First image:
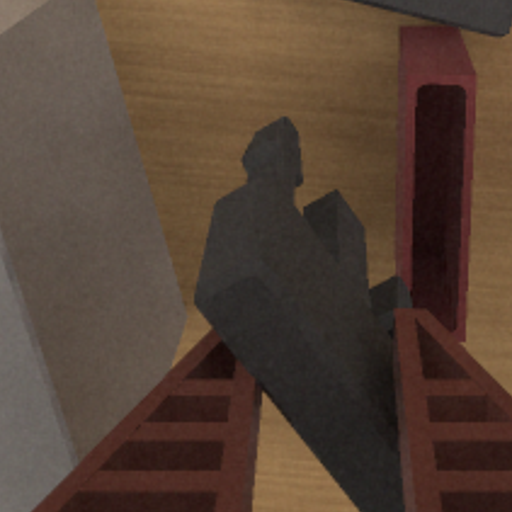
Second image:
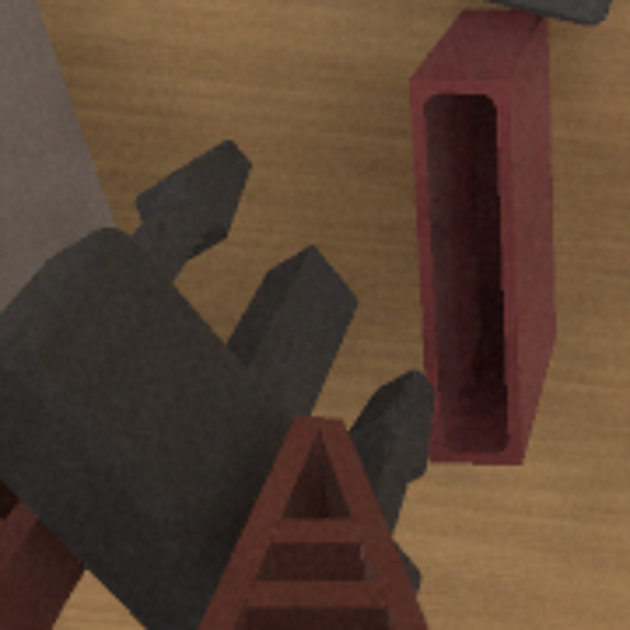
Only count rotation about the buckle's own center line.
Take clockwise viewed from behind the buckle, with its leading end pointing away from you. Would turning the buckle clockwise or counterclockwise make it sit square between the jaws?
Clockwise

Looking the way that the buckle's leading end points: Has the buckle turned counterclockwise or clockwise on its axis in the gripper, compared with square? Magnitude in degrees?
Counterclockwise, 31.9°
